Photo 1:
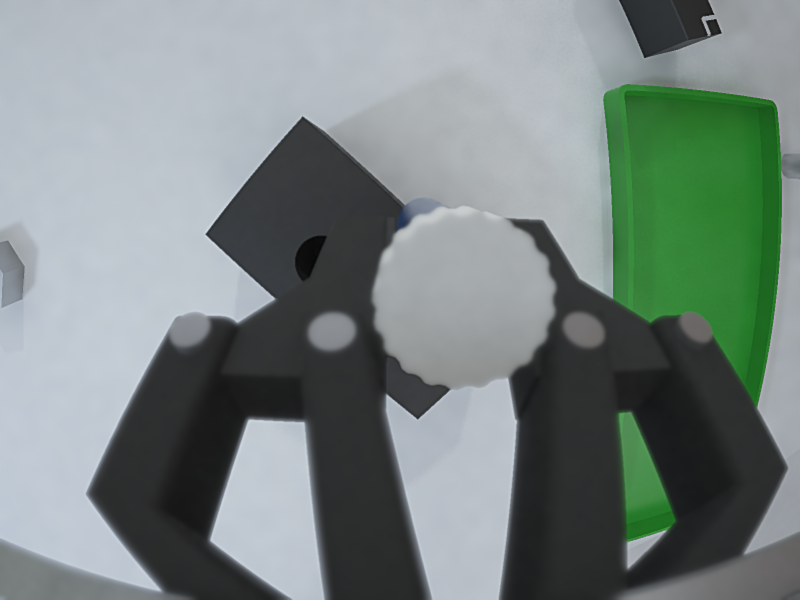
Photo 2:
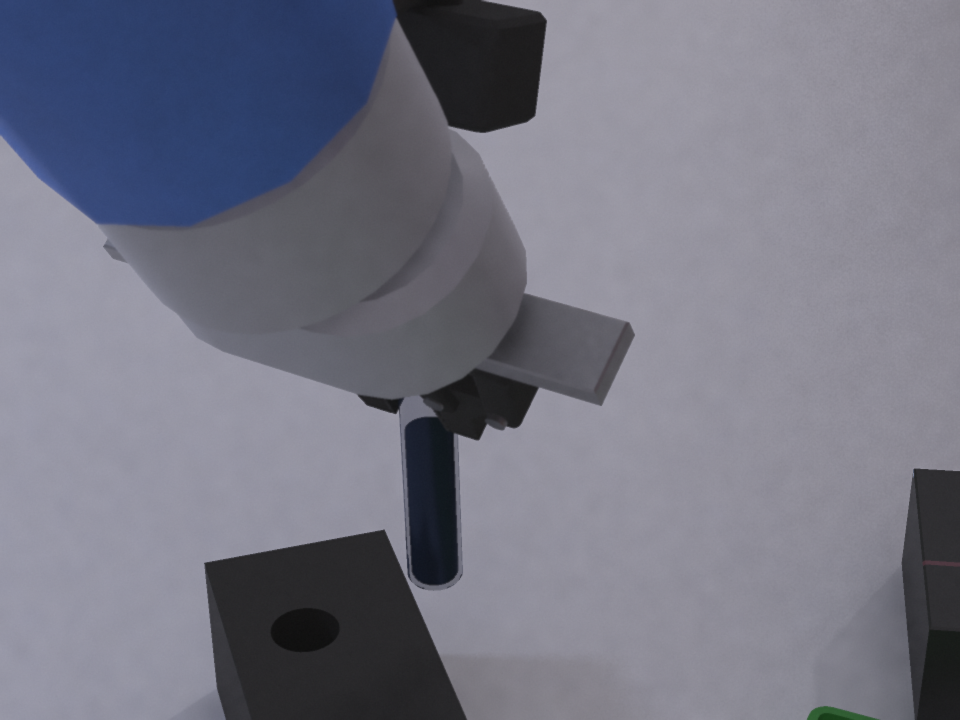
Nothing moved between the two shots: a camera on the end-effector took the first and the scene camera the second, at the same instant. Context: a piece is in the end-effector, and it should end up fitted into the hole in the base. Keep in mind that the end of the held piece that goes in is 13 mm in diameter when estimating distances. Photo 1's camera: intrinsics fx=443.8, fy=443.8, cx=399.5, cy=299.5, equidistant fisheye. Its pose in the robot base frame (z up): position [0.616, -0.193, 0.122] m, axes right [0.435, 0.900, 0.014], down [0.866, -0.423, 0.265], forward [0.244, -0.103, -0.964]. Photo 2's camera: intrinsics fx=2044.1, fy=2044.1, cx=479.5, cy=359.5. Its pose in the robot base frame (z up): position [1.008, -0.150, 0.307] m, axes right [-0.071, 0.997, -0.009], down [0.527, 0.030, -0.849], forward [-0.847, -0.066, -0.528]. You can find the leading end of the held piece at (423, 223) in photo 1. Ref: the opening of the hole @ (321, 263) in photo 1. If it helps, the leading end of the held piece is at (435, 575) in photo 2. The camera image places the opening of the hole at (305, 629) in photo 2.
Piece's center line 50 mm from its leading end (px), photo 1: (442, 257)
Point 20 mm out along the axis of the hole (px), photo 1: (309, 277)
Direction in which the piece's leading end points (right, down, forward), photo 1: [0.00, -0.27, 0.96]
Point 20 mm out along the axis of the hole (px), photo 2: (300, 563)
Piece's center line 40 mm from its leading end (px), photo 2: (429, 433)
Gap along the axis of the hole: 18 mm
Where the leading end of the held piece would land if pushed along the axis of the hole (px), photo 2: (437, 636)
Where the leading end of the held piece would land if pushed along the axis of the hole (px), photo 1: (419, 217)
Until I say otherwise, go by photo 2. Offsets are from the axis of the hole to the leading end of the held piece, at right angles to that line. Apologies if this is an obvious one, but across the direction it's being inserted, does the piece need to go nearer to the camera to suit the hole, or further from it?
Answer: further
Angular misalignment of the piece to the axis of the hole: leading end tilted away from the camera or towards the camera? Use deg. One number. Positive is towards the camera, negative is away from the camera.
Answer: 0
